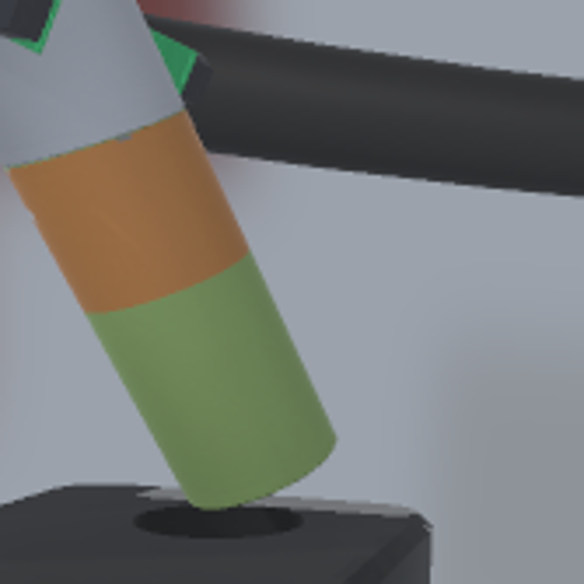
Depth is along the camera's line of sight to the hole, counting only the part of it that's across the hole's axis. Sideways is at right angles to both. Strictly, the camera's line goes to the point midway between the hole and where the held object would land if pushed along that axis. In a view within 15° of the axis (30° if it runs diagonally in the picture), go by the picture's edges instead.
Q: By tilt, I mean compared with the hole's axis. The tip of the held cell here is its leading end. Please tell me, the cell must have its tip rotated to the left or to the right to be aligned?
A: To the left.
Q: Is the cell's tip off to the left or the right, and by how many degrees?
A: The right, 25°
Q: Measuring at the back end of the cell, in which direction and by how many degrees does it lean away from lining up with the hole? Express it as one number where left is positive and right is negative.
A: +25°
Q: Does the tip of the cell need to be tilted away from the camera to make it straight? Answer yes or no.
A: no
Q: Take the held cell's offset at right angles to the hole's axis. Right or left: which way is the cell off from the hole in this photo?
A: It's off to the right.
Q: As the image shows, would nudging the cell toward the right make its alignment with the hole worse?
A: Yes
